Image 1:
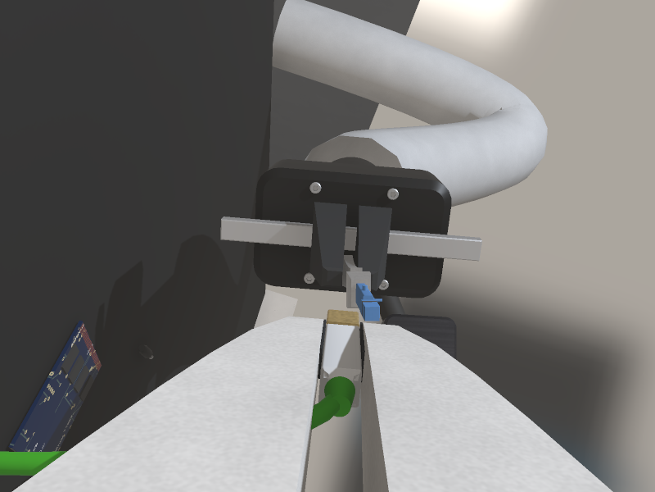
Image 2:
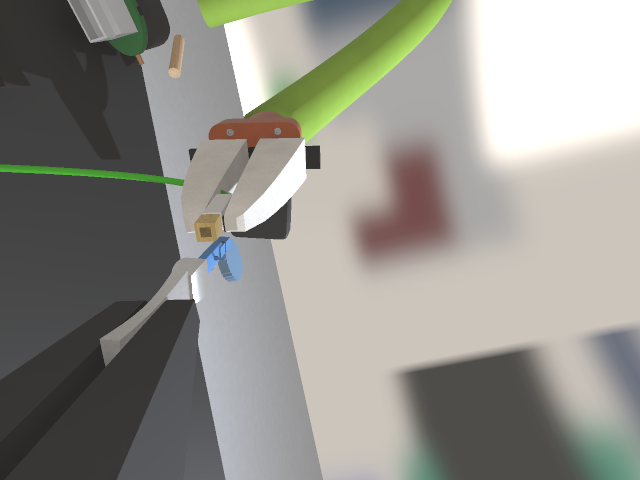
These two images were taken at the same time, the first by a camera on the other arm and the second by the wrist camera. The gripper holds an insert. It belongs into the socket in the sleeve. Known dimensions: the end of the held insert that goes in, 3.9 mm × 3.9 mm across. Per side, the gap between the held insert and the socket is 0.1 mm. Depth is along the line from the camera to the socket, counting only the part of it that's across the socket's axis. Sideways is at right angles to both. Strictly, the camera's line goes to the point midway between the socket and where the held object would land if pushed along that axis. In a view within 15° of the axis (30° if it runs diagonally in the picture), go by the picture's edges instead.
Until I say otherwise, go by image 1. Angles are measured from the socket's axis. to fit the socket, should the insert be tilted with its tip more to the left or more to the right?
left

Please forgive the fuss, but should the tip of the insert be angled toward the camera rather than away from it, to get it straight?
No

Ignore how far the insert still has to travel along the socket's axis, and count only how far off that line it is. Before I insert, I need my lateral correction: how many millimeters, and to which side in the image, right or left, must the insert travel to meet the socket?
7.9 mm, left

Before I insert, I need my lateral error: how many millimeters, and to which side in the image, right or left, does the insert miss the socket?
7.9 mm, right

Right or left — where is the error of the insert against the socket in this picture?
Right

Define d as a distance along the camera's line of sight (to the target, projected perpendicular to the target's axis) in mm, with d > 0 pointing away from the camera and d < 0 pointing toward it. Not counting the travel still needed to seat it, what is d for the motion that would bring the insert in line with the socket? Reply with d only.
2.2

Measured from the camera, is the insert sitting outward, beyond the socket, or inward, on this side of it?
Inward

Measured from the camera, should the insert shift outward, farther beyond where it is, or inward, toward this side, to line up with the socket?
Outward
